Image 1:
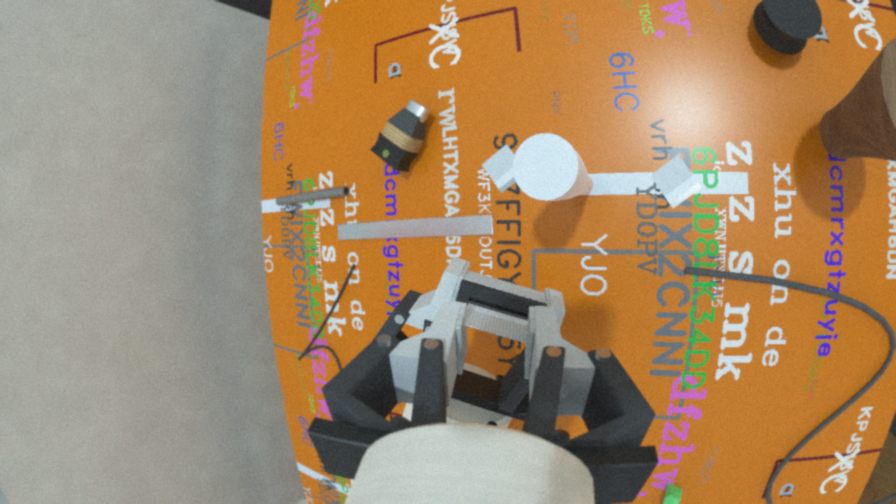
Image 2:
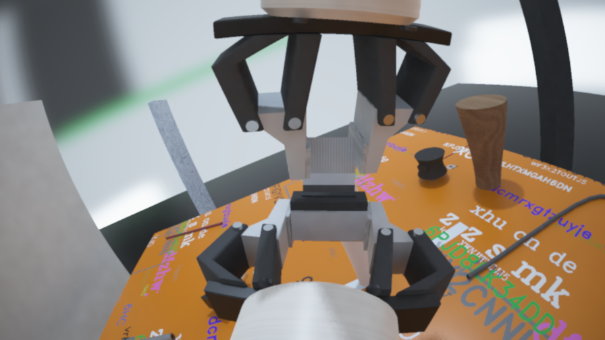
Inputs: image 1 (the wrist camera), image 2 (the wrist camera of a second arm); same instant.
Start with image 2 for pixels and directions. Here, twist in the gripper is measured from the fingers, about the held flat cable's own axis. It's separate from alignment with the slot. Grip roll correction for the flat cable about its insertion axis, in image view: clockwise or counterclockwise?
counterclockwise
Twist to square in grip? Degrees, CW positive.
-14°
